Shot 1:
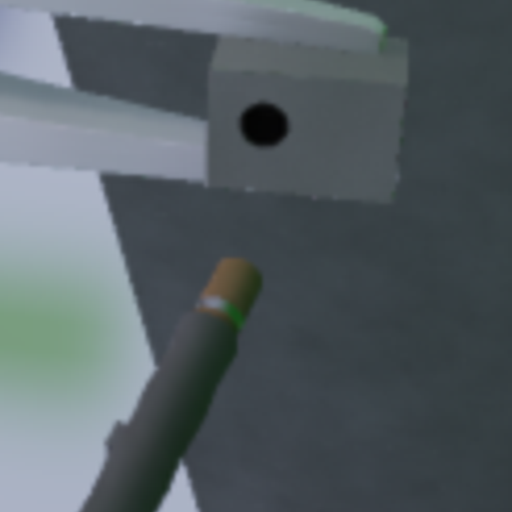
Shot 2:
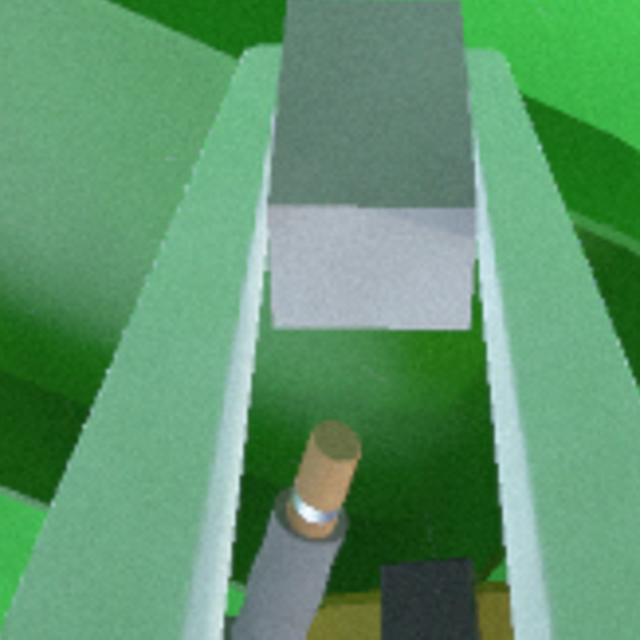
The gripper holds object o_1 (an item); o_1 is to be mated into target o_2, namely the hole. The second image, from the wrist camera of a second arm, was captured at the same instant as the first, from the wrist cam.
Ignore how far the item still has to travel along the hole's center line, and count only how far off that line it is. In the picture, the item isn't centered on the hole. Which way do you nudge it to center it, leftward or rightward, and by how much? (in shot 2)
Rightward, 4.8 mm
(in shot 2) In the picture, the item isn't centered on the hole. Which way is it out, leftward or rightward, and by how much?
Leftward, 4.8 mm
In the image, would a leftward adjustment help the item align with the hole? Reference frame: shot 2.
No
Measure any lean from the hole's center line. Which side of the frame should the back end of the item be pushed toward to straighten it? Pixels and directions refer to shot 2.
Right
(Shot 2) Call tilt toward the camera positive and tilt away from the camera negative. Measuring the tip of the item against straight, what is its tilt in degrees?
-14°
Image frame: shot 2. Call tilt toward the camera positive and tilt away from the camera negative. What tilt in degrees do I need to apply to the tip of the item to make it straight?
+14°
